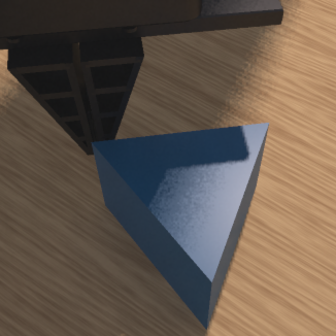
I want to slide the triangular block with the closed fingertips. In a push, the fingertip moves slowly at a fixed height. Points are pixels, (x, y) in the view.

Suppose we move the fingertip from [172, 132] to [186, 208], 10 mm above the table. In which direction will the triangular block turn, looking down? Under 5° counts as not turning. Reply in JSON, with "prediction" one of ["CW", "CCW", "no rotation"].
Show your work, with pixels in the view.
In the view, it goes mostly down.
The center of mass is at [190, 208]. Projected to the push's height, it's at [189, 223].
The push's line passes through the center of mass.
Pushing down, through the center of mass, slides it with almost no turn.
Answer: {"prediction": "no rotation"}
